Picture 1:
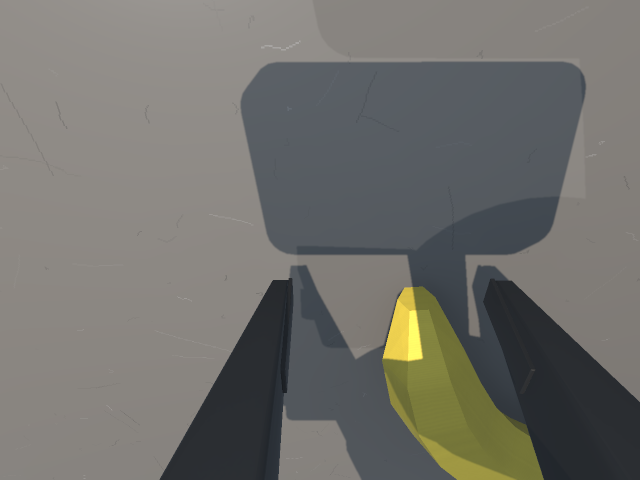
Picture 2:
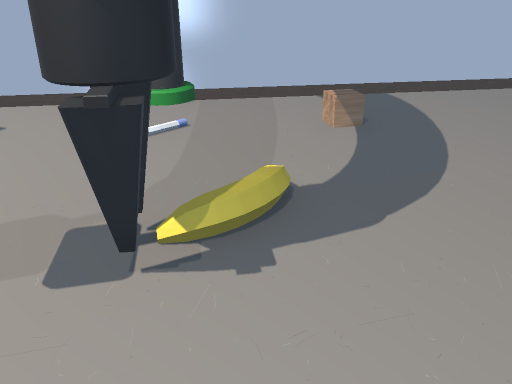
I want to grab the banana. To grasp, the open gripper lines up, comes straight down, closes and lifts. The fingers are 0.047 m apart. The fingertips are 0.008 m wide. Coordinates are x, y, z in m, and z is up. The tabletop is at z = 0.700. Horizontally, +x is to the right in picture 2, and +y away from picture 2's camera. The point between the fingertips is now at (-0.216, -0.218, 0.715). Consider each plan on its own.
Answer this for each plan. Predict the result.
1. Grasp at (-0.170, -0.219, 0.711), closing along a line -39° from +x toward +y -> A finger hits the banana on the way in.
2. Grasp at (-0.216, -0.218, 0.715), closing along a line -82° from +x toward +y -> The fingers miss it, and close on air.
